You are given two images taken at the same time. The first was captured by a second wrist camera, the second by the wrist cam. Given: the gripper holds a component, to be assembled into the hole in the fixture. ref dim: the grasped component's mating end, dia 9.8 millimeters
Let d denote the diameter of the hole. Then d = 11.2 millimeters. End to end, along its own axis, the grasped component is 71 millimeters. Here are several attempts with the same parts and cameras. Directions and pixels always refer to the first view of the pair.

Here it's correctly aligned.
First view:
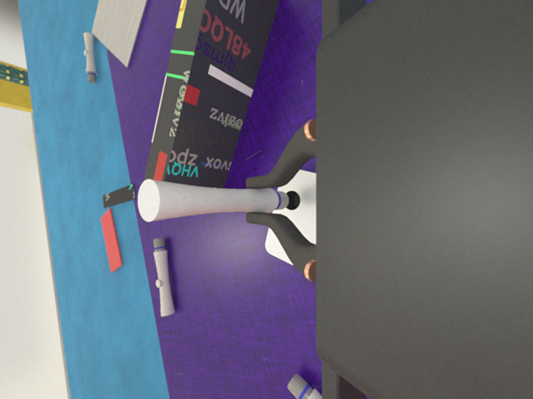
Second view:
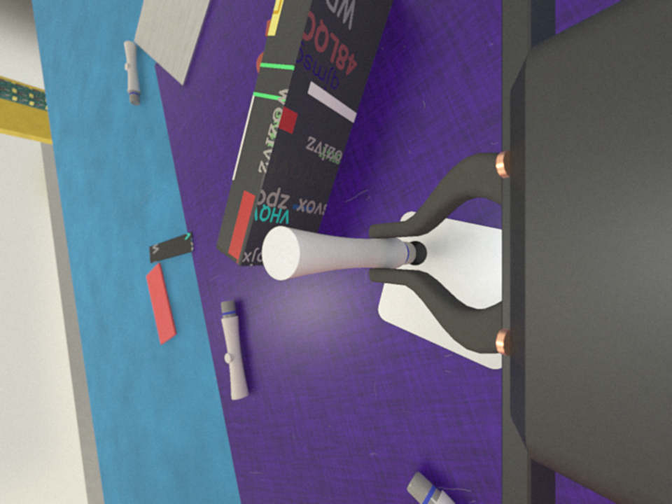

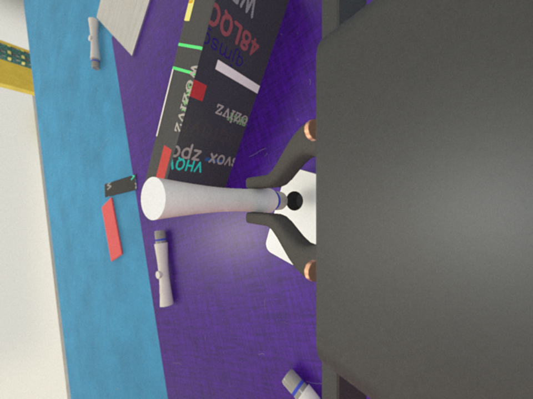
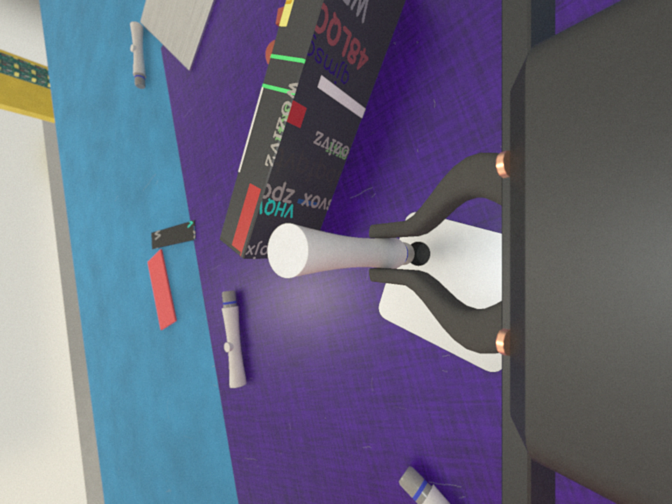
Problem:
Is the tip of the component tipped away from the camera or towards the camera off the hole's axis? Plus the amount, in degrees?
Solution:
Away, 2.4 degrees
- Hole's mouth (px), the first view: x=294, y=200

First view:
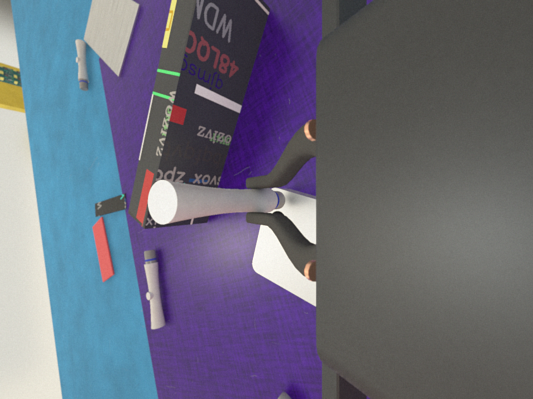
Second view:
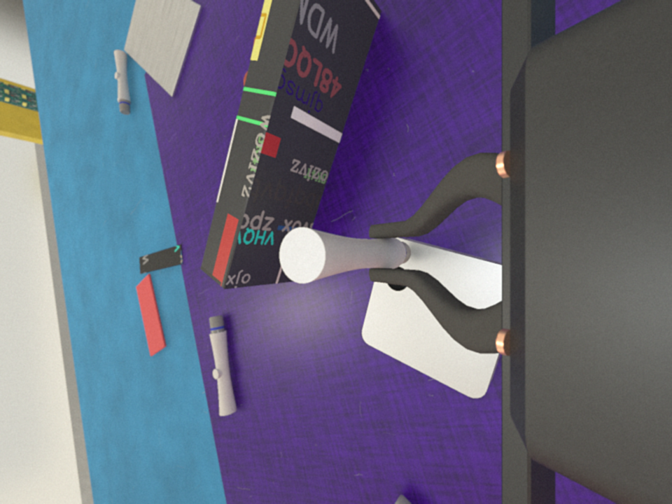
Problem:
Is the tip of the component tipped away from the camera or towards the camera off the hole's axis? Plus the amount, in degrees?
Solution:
Away, 6.3 degrees
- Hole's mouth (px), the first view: x=277, y=220

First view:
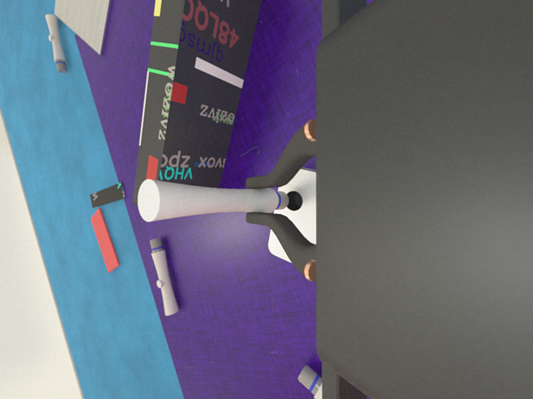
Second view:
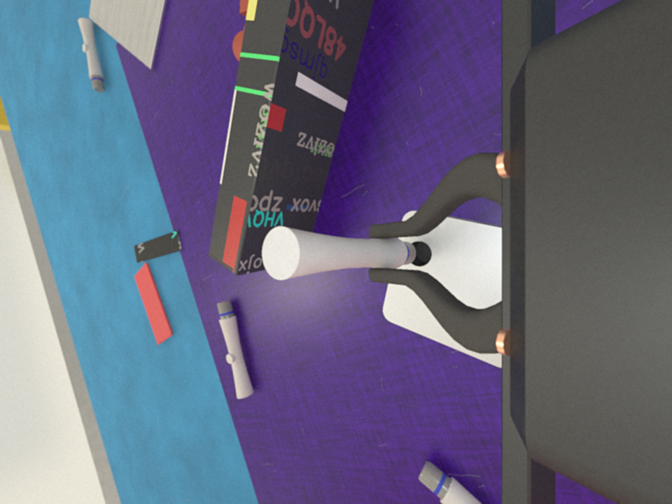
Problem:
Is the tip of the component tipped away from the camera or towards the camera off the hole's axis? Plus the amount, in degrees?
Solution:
Towards, 1.0 degrees
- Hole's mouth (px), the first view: x=293, y=200

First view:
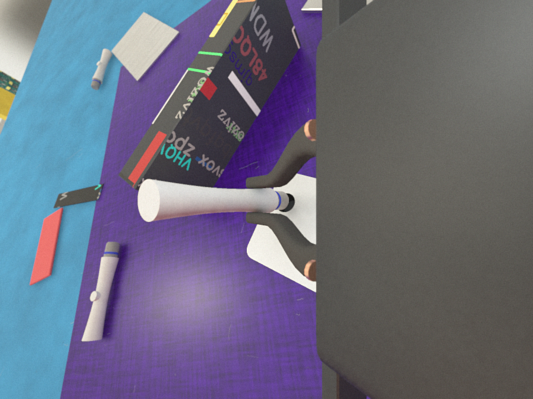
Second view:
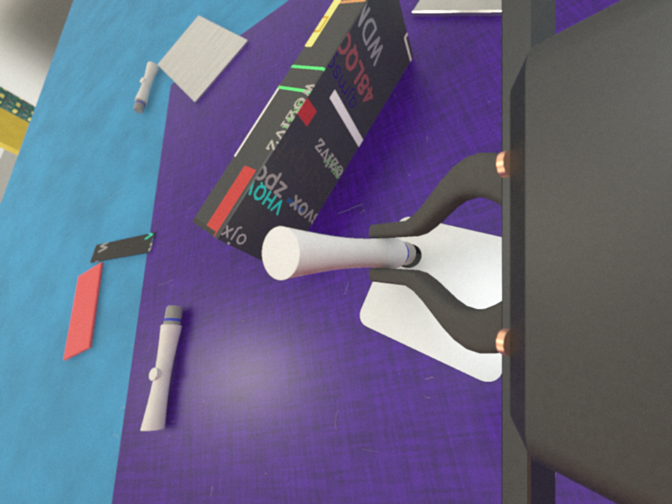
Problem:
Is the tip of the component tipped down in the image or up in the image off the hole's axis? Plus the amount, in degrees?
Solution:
Up, 17.4 degrees
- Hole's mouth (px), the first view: x=285, y=202

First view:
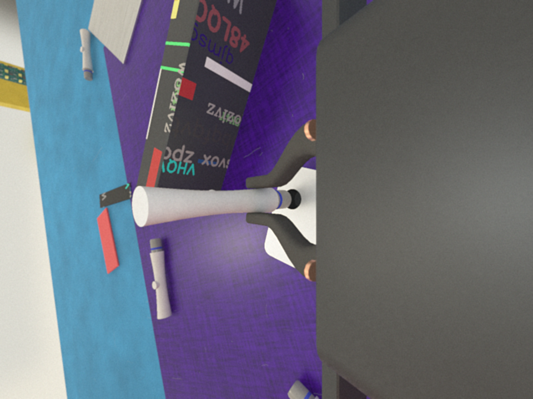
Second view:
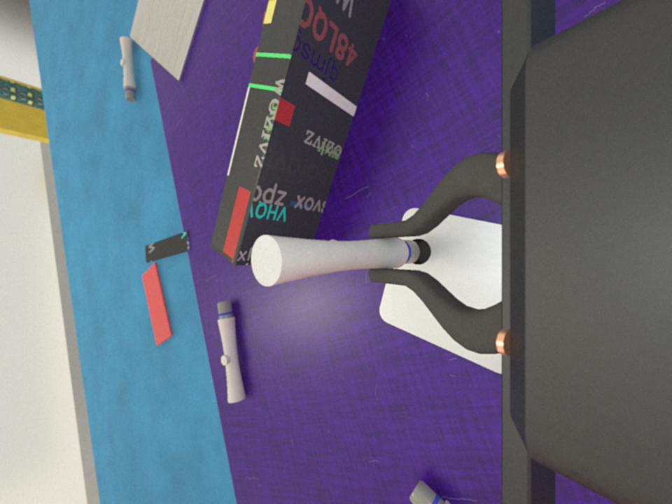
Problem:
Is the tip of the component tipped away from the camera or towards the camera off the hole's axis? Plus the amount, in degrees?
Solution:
Towards, 5.5 degrees
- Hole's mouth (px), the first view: x=292, y=199
